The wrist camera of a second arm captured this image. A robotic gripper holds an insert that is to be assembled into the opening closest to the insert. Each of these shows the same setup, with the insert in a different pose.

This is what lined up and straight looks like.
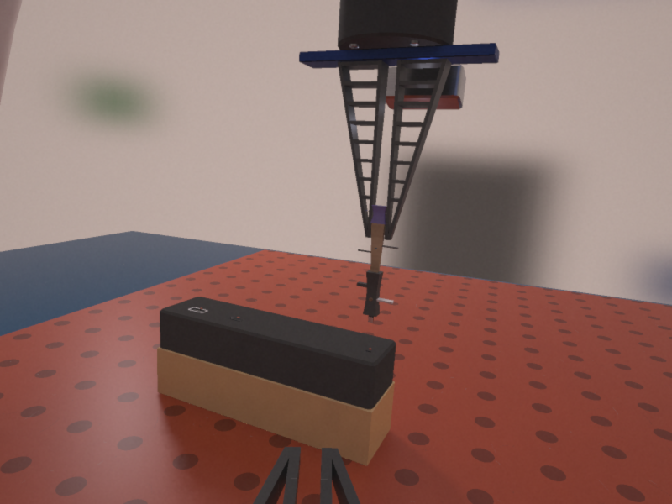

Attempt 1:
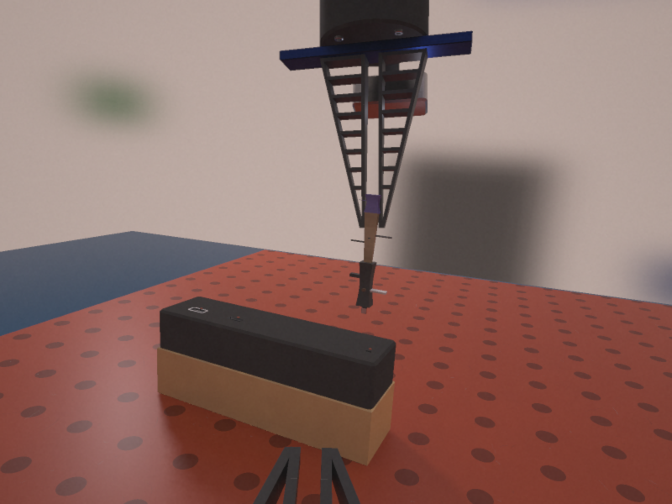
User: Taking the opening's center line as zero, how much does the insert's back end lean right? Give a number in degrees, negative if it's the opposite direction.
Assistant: 0
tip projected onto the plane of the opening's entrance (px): (360,353)
